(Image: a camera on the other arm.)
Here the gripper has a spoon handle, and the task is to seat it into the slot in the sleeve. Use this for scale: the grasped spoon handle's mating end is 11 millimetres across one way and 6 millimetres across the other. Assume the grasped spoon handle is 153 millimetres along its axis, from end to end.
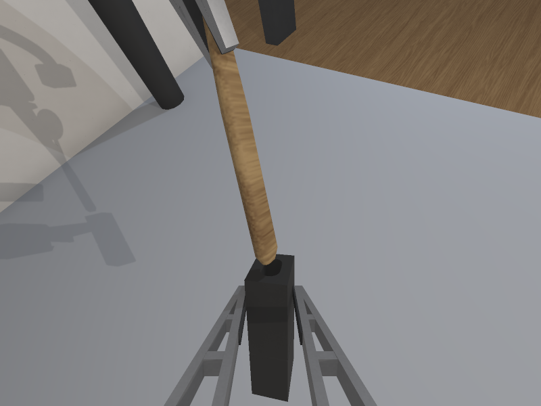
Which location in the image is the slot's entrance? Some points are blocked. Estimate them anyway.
(271, 266)
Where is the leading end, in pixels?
(268, 260)
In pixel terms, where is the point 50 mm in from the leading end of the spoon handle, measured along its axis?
(239, 130)
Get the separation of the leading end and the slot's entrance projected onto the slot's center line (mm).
5.4 mm
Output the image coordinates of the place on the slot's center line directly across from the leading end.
(271, 255)
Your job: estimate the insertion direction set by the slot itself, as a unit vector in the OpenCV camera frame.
[0.02, 0.96, 0.29]
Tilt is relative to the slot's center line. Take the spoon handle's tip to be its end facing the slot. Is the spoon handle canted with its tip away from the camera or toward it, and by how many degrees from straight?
Tip toward the camera, 4°
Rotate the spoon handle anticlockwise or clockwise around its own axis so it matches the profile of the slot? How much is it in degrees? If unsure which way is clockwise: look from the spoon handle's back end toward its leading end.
Anticlockwise, 21 degrees
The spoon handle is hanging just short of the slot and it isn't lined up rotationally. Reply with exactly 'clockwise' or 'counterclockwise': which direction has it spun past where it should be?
clockwise
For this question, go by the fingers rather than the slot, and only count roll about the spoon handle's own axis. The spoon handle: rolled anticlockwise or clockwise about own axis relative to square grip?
Anticlockwise
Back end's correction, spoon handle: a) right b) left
a
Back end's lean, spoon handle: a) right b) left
b
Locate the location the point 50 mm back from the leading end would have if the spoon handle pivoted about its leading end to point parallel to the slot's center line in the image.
(264, 126)
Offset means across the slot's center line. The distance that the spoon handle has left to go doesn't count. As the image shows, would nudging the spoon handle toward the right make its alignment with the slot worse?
No
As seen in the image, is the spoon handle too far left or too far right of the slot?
Too far left
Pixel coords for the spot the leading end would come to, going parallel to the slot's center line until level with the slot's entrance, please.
(269, 272)
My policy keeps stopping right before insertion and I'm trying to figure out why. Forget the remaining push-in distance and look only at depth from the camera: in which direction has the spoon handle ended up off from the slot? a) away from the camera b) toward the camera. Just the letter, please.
b
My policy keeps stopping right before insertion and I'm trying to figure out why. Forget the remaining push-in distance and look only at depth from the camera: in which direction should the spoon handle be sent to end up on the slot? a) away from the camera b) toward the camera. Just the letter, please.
a
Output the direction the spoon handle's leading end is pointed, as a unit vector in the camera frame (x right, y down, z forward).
[0.20, 0.95, 0.23]
